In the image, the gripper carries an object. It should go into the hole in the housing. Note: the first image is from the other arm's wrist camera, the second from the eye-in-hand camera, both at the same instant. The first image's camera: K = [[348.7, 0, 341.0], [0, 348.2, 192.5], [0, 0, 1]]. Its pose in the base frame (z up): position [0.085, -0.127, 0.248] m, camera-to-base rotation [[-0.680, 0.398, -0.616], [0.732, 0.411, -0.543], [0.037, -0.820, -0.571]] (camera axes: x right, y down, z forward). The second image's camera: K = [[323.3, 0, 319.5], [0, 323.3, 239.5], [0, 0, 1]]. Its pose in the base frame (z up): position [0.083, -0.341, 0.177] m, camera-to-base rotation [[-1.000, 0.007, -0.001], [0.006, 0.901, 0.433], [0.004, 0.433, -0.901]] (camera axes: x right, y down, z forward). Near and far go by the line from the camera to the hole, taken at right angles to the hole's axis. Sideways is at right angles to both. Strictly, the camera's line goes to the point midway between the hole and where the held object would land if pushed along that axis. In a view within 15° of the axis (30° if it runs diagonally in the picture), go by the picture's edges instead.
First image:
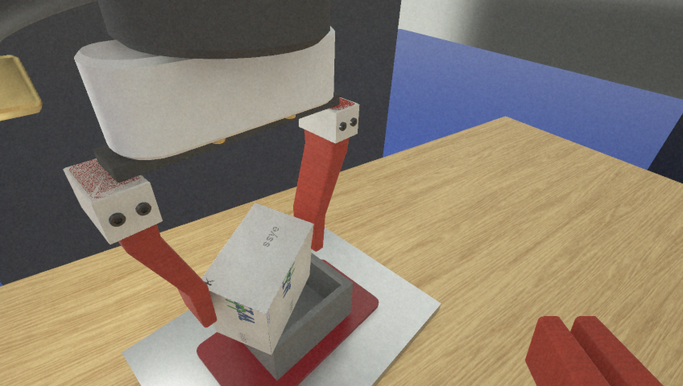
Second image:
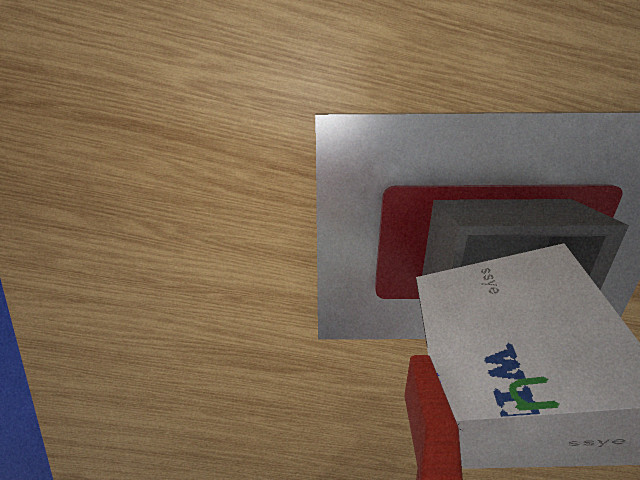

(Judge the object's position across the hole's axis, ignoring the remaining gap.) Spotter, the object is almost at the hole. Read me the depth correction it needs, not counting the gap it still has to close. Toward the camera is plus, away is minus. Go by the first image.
-13 mm
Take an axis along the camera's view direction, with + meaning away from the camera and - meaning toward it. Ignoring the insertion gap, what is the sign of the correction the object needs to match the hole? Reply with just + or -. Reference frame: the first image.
+
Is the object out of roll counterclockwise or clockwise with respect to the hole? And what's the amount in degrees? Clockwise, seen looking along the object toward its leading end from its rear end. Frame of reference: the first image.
Counterclockwise, 24°
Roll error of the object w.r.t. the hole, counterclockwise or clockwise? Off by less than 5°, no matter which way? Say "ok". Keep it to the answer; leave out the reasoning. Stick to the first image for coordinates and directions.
Counterclockwise
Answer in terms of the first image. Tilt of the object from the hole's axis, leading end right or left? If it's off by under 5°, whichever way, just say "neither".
neither
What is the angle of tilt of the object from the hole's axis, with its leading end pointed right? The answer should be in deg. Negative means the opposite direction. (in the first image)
-1
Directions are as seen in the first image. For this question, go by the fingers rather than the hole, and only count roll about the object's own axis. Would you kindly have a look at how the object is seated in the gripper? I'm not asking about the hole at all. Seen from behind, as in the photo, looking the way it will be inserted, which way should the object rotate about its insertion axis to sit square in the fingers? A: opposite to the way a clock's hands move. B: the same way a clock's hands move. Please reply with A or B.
B
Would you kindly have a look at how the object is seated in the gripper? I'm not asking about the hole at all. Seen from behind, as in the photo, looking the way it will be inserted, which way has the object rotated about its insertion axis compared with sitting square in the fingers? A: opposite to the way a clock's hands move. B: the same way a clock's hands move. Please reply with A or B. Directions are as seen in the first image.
A
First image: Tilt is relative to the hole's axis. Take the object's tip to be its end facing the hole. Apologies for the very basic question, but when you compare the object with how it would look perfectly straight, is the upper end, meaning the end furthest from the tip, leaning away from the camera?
No
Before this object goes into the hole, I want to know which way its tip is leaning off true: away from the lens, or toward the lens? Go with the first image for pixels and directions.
Away from the lens
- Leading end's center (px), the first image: (266,301)
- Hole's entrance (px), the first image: (290,291)
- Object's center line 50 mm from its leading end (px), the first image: (261,262)
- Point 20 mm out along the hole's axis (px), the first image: (289,271)
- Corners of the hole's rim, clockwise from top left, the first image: (237,299), (303,254), (341,283), (274,337)
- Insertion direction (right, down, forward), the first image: [-0.04, 0.82, 0.57]
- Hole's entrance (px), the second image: (527,278)
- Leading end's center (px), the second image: (491,290)
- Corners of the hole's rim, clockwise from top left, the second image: (471,239), (609,238), (578,312), (455,313)
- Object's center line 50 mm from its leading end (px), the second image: (536,404)
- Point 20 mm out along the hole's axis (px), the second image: (556,304)
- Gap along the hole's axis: 9 mm
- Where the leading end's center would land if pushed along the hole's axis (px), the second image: (482,280)
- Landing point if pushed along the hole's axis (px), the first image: (267,309)
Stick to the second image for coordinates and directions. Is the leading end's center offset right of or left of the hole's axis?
Left
